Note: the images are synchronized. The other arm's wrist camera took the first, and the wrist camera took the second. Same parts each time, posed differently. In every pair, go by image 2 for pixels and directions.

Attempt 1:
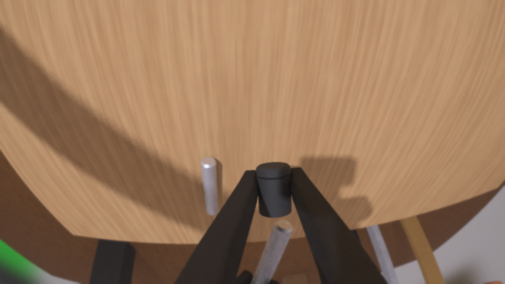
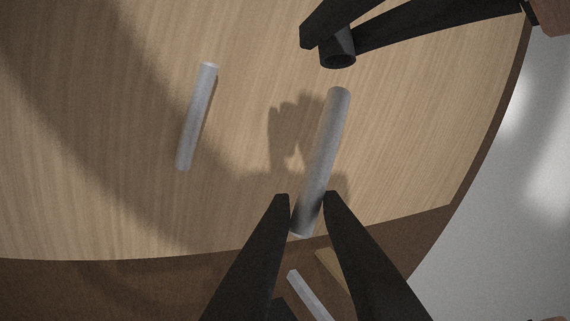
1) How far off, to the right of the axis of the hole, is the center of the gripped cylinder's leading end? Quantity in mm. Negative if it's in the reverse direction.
-1
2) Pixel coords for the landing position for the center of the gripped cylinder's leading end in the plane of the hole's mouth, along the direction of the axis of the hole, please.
[337, 68]

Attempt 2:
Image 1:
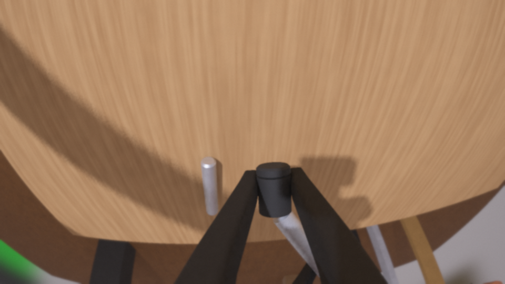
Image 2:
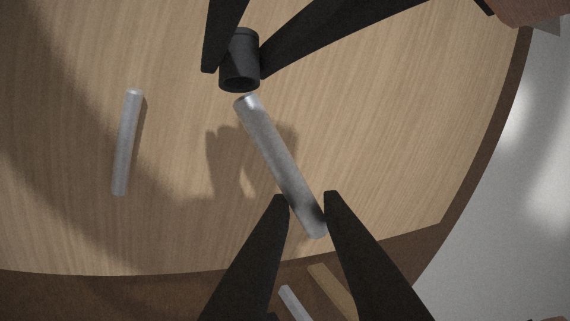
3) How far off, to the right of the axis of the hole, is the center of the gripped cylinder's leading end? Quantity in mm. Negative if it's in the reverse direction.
+2
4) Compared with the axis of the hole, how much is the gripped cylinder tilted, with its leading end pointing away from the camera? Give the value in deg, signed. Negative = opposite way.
-15
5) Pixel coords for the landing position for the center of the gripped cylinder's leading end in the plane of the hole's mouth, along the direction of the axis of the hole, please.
[242, 89]
